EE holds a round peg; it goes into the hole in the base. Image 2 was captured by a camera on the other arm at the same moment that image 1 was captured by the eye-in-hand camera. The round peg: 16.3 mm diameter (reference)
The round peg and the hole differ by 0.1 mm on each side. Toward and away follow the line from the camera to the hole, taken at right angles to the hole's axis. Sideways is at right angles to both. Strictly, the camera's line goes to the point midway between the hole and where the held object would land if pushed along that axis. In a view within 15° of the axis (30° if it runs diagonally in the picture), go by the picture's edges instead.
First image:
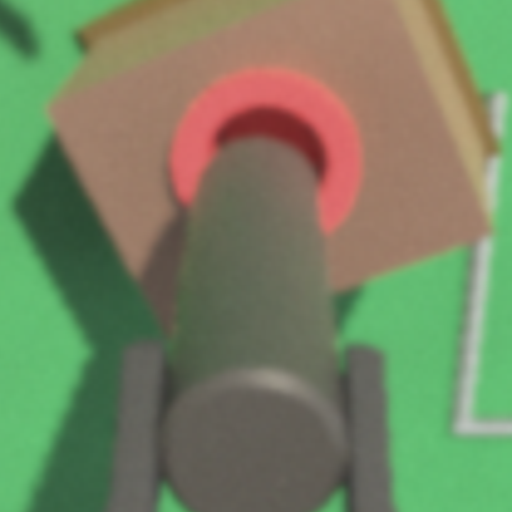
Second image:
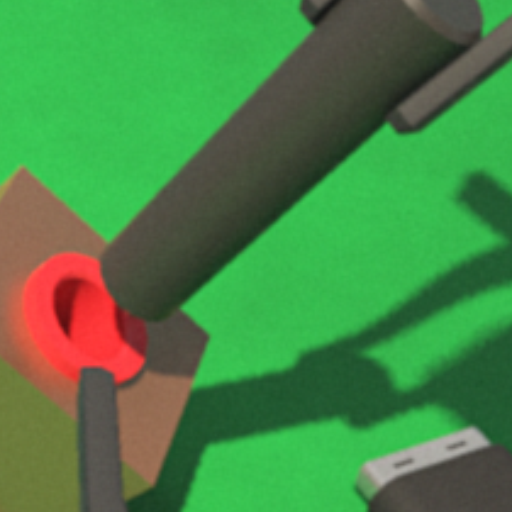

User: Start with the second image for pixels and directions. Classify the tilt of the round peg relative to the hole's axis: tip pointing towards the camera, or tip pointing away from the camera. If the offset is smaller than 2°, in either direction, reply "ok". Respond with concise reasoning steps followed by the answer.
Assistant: If it were straight, the round peg would be seen about 52° from end-on
It's seen about 51° from end-on
Its tail end leans 52 - 51 = 1° towards the camera, so its tip points away from the camera
=> ok
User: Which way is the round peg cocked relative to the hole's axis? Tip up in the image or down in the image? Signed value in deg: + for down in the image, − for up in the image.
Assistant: 6
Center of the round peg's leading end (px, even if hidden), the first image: (256, 196)
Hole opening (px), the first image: (265, 166)
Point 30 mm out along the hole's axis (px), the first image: (239, 253)
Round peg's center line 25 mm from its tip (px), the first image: (255, 269)
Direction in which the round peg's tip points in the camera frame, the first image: [0.03, -0.49, 0.87]
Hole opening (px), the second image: (92, 316)
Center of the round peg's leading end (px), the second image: (135, 284)
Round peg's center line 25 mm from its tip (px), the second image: (227, 195)
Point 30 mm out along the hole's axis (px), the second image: (209, 229)
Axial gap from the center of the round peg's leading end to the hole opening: 11.8 mm
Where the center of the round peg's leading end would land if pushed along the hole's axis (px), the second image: (92, 316)
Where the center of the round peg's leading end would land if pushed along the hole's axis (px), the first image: (265, 165)
